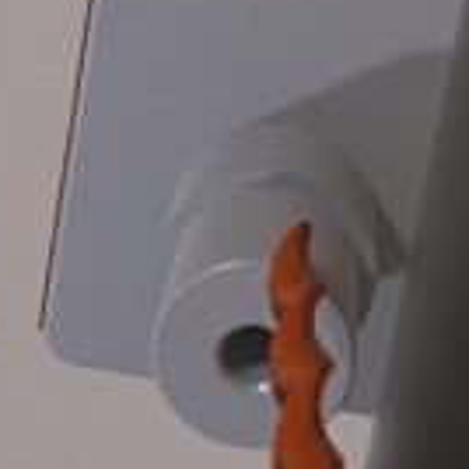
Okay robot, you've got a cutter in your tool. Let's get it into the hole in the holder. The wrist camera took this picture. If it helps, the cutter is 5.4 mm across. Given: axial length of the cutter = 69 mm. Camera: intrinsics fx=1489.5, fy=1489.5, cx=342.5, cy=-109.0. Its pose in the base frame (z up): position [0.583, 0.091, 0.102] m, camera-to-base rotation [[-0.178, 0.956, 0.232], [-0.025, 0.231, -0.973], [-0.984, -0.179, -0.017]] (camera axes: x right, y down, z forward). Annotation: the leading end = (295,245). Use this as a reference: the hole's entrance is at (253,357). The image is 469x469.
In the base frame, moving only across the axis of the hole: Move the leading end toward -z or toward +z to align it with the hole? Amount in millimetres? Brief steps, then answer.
Move to the right ≈ -2.6 mm, along [-0.05, 0.00, -1.00]
Move further from the camera ≈ 12.3 mm, along [1.00, 0.04, -0.05]
z: -2.6 × -1.0 + 12.3 × -0.05 = 2.0 mm
So: +z, 2.0 mm
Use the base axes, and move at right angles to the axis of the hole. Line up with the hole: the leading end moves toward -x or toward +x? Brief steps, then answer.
Move to the right ≈ -2.6 mm, along [-0.05, 0.00, -1.00]
Move further from the camera ≈ 12.3 mm, along [1.00, 0.04, -0.05]
x: -2.6 × -0.05 + 12.3 × 1.0 = 12.4 mm
So: +x
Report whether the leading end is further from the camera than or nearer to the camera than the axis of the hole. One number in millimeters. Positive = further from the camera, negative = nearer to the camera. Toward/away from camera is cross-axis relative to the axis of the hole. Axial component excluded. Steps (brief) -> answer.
Leading end at (295,245), hole at (253,357)
Gap along the axis ≈ 0.3 mm
Pushed straight in, it lands at (296,244)
Its miss has a component of 118.4 px nearer to the camera
Scale that way ≈ 9.62 px/mm
Offset = 118.4 / 9.62 = 12.3 mm
So: -12.3
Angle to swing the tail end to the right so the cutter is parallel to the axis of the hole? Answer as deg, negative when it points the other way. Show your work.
Leading end at (295,245)
30 mm back along its center line: (306,419)
If it were straight, that would be at (276,414)
The difference has a component of 30.0 px to the right
At about 13.21 px/mm, that's 30.0 / 13.21 = 2.3 mm
Its tail end leans asin(2.3 / 30) = 4° that way, so its leading end points to the left
So: -4
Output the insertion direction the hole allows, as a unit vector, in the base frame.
[0.04, -1.00, 0.00]
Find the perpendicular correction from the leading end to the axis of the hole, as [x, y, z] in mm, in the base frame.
[12.4, 0.5, 2.0]
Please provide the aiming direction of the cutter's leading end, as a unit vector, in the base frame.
[0.04, -1.00, 0.08]
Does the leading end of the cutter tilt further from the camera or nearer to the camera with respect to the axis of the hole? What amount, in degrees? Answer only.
0°
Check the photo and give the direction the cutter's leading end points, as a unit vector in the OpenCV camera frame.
[-0.06, -0.21, 0.98]
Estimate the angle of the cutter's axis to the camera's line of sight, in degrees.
25°
